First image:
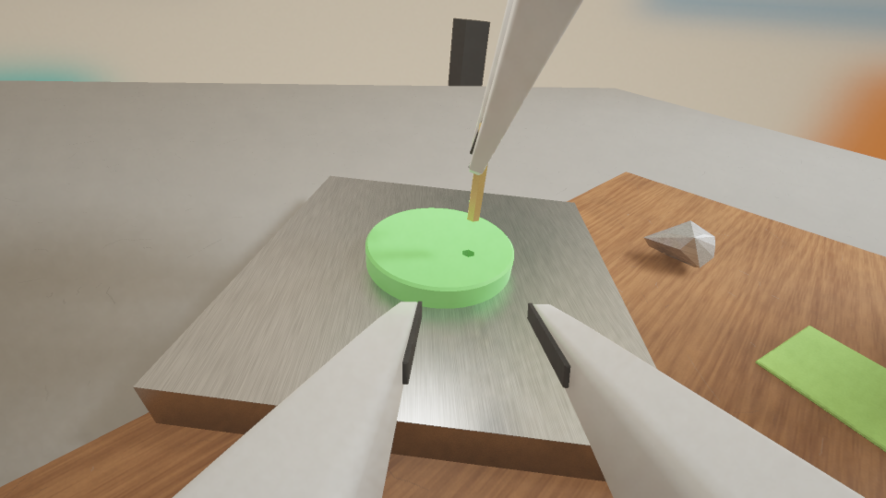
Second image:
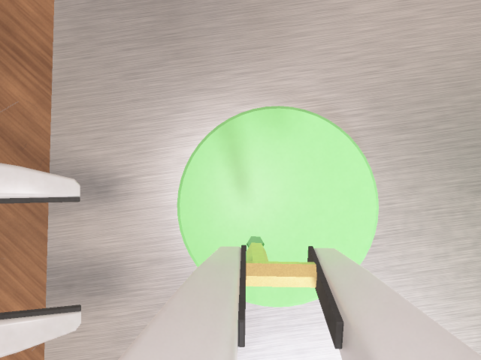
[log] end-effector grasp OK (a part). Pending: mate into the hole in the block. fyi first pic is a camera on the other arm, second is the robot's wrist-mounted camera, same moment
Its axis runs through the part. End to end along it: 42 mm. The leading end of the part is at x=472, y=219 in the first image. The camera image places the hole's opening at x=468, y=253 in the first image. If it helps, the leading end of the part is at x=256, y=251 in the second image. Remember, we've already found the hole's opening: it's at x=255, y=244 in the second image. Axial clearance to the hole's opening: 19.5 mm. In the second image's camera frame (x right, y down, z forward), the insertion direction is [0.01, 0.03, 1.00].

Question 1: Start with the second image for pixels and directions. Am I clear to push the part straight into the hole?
Yes. It's lined up and straight, so slide it straight in.
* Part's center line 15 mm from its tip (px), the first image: x=477, y=189
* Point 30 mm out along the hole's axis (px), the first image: x=476, y=198
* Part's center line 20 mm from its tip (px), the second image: x=257, y=260
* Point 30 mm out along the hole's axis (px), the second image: x=257, y=255
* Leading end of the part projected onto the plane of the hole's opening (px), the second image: x=255, y=244
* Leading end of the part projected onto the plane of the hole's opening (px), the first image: x=468, y=253
